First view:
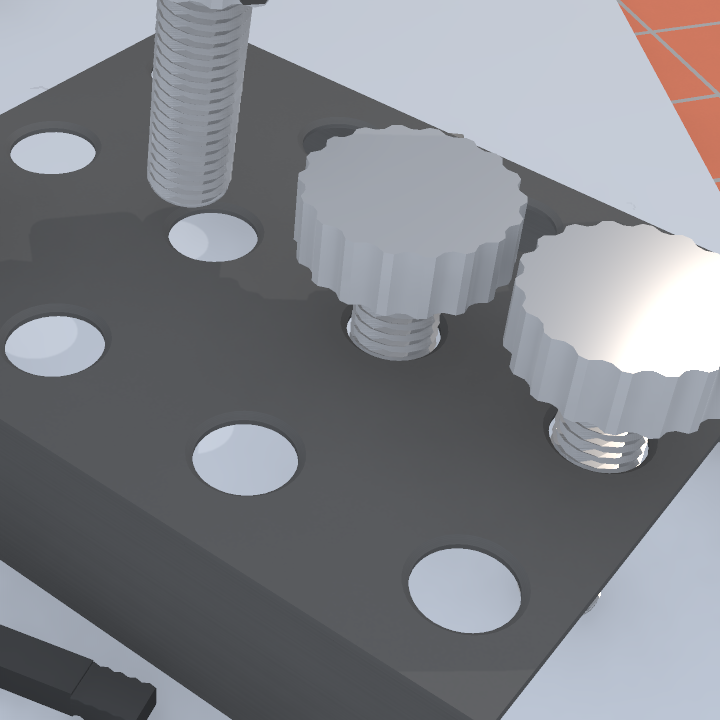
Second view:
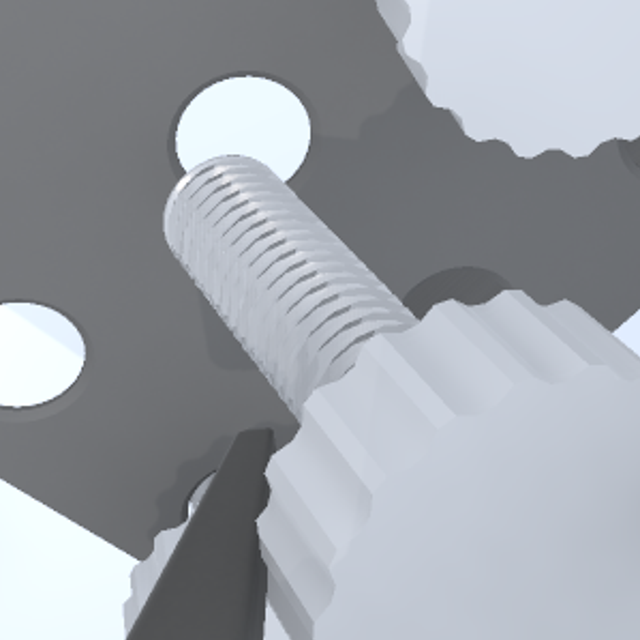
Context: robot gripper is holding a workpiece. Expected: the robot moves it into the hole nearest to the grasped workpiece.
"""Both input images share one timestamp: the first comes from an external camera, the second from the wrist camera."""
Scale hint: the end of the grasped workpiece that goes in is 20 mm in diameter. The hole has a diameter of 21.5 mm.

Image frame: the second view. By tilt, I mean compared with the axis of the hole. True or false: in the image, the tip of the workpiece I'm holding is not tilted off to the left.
False

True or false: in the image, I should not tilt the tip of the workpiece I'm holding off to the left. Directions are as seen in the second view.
True

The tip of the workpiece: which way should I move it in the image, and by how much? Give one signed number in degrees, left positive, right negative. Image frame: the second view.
-13°

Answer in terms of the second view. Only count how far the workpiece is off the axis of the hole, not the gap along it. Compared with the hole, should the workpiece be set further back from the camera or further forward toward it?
Further forward

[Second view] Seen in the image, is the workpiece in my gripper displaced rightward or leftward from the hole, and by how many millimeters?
Leftward, 6.3 mm

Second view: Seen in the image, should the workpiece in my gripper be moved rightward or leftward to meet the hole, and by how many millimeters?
Rightward, 6.3 mm
